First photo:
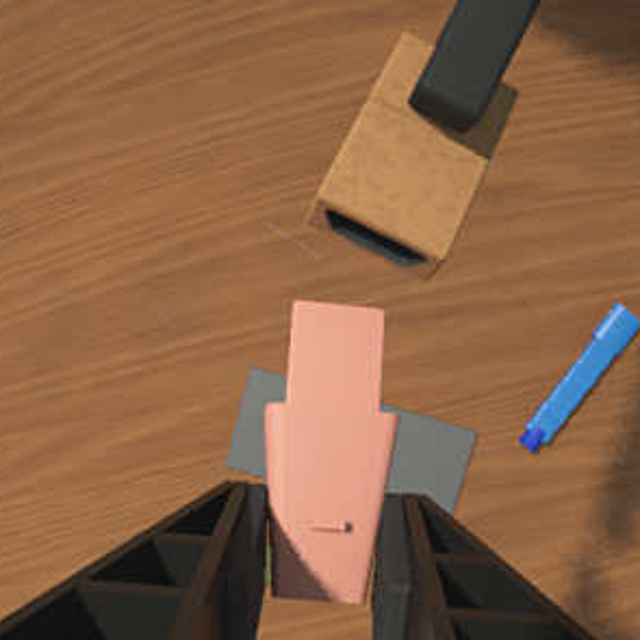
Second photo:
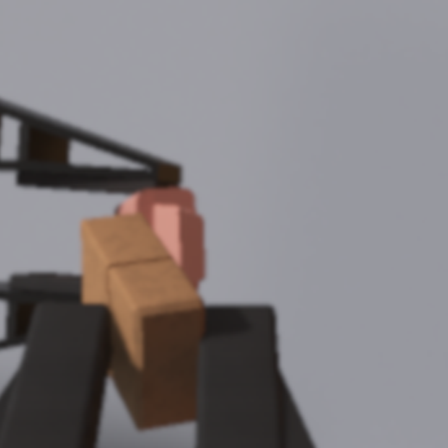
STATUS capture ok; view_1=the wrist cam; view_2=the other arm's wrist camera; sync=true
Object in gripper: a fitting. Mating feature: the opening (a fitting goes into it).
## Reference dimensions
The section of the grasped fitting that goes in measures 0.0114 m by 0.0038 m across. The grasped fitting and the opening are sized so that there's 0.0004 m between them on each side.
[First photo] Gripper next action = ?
Tilt the fitting's rear end 20.7° left and 2.1° toward the camera, pivoting on its tip. Twist it 3.4° clockwise, as seen from its rear end. Shift the fitting 12 mm toward the camera. Then guide it straight in.

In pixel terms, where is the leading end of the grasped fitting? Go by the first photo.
[338, 308]

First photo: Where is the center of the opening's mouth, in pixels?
[373, 241]

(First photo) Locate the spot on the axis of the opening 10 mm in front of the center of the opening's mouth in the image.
[337, 315]

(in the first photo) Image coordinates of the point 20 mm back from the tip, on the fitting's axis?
[327, 468]

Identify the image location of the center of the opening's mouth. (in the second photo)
[112, 271]

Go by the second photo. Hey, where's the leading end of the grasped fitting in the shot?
[192, 248]

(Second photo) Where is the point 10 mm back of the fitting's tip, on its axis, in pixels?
[173, 244]

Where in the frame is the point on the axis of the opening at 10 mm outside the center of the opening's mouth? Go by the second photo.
[94, 240]

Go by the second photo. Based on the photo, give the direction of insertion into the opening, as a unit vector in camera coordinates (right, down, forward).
[0.31, 0.40, -0.86]

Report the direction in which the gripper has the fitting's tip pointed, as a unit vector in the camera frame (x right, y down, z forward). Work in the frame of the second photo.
[0.28, 0.05, -0.96]

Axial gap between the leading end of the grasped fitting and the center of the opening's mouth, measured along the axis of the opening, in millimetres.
5 mm

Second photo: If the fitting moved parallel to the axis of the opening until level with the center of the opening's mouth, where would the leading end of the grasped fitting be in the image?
[202, 262]

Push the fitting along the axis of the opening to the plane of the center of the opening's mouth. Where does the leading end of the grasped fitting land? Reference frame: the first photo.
[352, 278]

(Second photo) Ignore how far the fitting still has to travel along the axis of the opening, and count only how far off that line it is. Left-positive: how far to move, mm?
12 mm

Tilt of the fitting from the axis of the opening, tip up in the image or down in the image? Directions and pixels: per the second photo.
up

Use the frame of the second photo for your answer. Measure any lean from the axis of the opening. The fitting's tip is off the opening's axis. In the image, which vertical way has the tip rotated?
Up
